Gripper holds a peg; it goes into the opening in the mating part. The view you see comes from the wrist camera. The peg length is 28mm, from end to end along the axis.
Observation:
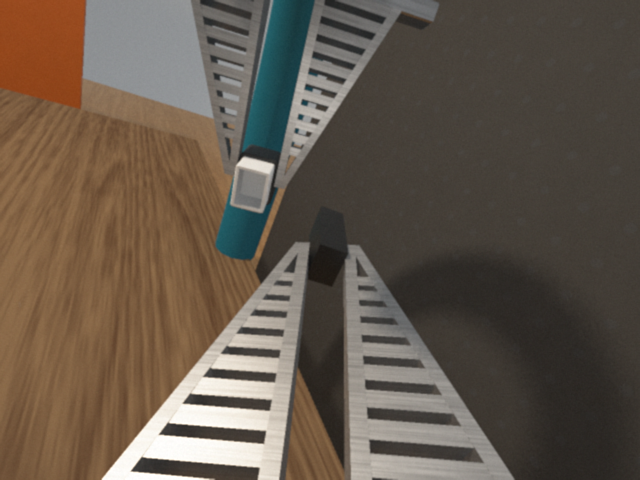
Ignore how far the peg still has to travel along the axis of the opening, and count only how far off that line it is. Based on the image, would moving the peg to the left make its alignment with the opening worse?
No
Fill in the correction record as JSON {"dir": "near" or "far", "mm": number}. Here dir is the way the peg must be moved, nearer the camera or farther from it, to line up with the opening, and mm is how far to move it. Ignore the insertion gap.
{"dir": "near", "mm": 2.3}
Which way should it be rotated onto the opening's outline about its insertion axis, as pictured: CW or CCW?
CCW
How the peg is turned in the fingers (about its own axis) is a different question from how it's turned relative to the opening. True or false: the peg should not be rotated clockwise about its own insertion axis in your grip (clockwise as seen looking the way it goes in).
True
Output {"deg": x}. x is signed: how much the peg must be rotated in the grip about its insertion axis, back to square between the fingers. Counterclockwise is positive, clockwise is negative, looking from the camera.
{"deg": 19}
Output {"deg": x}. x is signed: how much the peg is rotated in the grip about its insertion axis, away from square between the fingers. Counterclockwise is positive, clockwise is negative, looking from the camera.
{"deg": -19}
